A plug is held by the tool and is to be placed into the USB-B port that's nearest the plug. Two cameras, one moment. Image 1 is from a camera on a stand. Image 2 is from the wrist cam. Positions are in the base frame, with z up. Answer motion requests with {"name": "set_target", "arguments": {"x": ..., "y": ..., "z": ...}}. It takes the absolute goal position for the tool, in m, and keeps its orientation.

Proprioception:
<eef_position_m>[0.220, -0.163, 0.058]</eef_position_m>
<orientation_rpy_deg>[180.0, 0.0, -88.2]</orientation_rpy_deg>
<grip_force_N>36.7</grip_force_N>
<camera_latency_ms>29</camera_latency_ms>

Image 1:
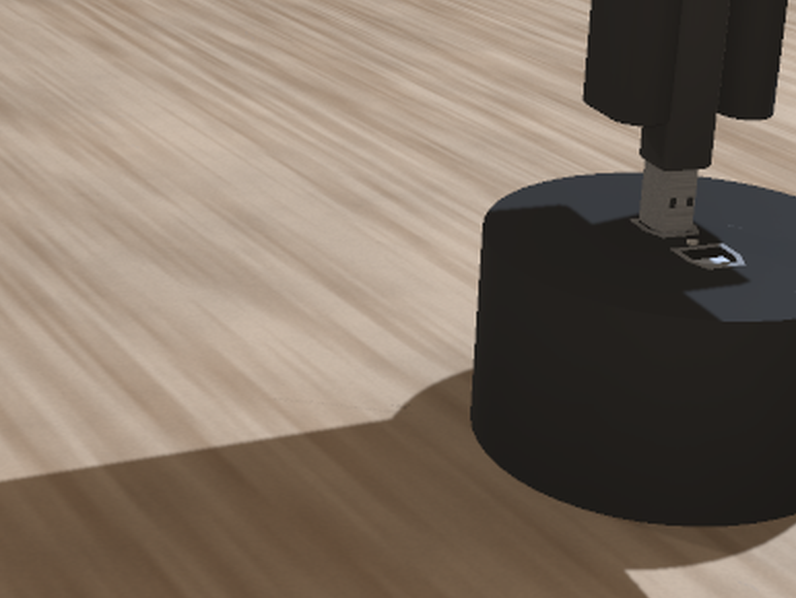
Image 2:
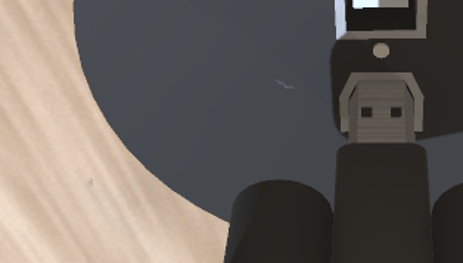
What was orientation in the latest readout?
[180.0, 0.0, -88.2]

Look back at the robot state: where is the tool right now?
[0.220, -0.163, 0.058]
